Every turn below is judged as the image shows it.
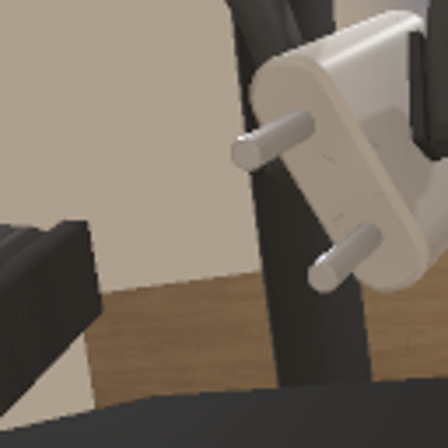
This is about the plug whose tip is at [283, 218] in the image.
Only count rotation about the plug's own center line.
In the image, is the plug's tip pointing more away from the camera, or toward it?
Toward
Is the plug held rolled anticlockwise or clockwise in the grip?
Anticlockwise
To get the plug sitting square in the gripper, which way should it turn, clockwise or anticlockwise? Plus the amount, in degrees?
Clockwise, 17°
